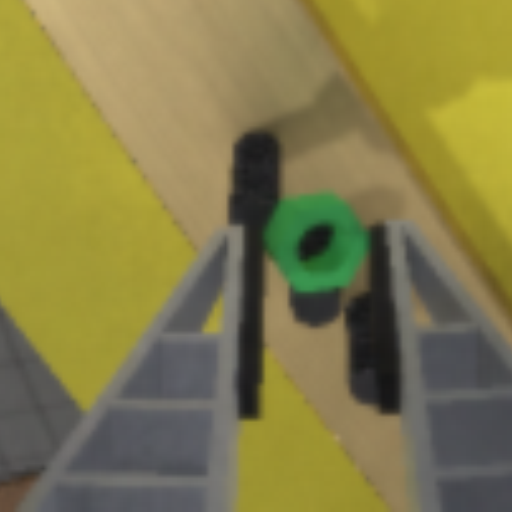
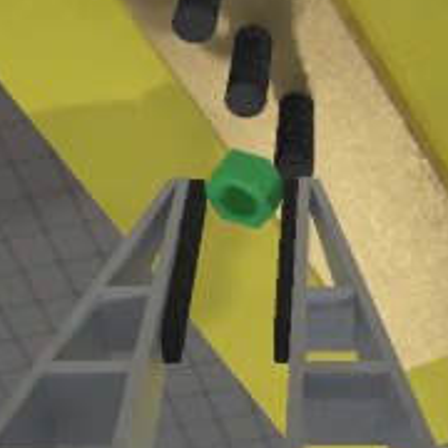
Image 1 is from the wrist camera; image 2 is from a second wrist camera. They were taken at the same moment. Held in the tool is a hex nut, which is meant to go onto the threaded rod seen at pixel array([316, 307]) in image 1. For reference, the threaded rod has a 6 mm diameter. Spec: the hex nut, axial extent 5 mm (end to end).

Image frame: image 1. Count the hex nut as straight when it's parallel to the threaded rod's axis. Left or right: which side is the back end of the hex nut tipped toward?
Right

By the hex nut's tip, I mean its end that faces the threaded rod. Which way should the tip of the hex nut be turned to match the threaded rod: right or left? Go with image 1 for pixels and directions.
Right

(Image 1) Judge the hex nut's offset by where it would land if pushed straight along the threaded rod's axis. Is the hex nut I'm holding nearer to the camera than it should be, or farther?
It's nearer than it should be.

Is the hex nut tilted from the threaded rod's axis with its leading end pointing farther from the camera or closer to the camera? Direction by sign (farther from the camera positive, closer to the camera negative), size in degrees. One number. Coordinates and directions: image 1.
+12

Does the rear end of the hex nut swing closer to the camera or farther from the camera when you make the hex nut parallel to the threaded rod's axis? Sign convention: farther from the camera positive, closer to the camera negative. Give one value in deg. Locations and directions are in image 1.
+12
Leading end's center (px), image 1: [307, 234]
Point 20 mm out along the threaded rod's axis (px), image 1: [318, 409]
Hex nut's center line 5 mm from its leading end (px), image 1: [323, 248]
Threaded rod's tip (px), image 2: [245, 101]
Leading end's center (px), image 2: [252, 175]
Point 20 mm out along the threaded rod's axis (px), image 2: [233, 190]
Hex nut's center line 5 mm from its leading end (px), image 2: [238, 201]
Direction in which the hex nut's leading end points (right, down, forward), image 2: [0.35, -0.58, 0.73]
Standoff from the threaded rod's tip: 2 mm
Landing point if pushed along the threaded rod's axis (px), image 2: [253, 167]
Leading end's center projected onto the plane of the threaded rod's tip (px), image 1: [306, 225]

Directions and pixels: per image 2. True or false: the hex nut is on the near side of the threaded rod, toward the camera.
False
